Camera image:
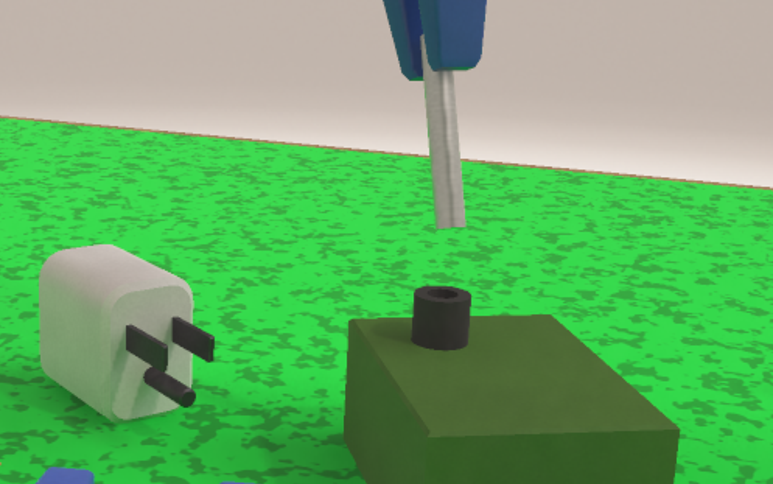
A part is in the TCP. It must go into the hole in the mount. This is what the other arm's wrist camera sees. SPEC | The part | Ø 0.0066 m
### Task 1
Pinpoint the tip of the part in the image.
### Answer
[450, 228]

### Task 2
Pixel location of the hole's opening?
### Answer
[442, 293]

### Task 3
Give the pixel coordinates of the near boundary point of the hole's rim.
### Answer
[442, 298]

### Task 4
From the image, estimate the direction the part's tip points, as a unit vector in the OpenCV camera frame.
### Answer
[0.07, 1.00, -0.05]

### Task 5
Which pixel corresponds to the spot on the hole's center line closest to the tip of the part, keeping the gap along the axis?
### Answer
[447, 228]

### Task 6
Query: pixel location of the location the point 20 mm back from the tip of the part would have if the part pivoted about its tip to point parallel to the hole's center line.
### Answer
[456, 138]

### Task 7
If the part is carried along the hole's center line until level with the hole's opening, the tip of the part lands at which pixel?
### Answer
[446, 294]

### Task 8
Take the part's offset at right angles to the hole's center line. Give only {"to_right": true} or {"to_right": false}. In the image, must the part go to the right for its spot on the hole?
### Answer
{"to_right": false}

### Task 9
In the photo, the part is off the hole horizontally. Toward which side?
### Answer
The right side

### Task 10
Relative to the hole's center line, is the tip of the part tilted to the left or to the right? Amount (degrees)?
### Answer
8° right

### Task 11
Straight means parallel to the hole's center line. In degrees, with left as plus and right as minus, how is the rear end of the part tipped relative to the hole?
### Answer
+8°

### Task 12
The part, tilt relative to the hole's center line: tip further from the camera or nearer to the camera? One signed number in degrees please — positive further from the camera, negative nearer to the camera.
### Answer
-17

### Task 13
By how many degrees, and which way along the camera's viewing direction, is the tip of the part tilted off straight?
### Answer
17° toward the camera
